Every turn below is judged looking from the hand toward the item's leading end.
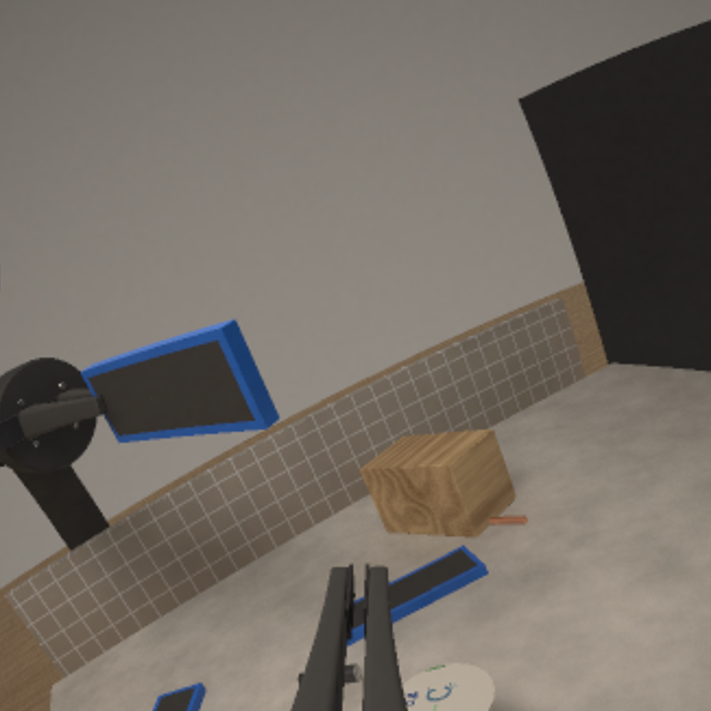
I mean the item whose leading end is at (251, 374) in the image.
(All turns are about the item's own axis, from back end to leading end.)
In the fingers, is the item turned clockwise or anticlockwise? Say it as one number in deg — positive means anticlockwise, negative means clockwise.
-11
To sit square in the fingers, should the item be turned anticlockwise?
yes
